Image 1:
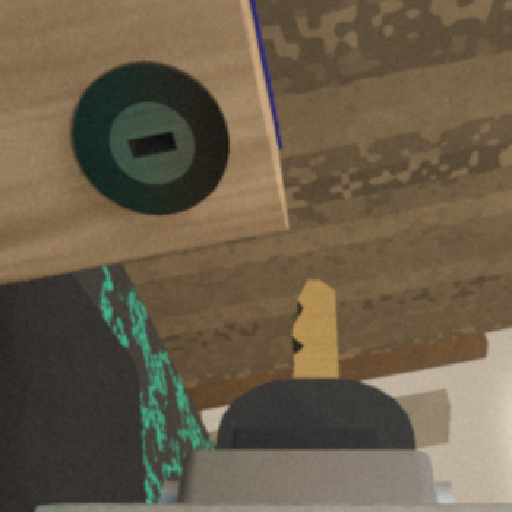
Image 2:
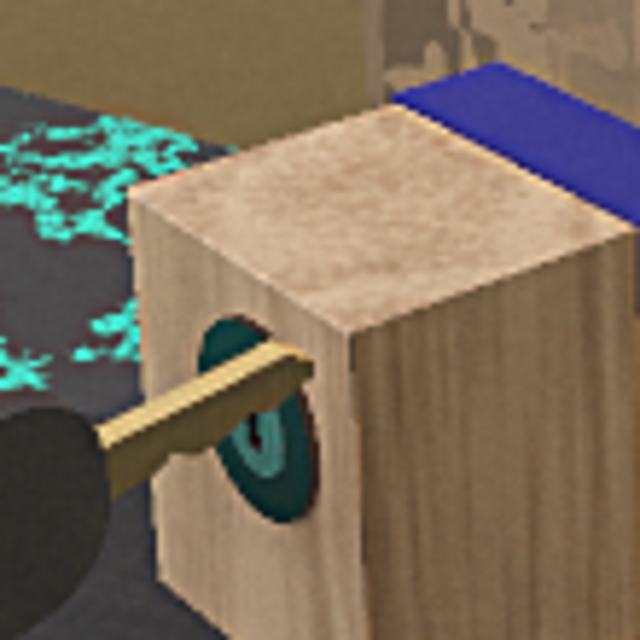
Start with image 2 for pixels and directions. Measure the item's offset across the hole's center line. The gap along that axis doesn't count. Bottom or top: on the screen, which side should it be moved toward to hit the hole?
bottom
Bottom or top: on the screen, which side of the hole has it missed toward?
top
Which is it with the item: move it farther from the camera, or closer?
Move it farther from the camera, 32 mm.
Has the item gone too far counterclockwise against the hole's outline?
No
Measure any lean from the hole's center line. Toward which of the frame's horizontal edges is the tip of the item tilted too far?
Toward the top edge
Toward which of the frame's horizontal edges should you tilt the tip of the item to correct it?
Toward the bottom edge
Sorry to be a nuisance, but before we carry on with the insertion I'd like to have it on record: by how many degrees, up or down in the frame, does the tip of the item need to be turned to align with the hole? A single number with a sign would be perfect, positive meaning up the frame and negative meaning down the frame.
-6.3°
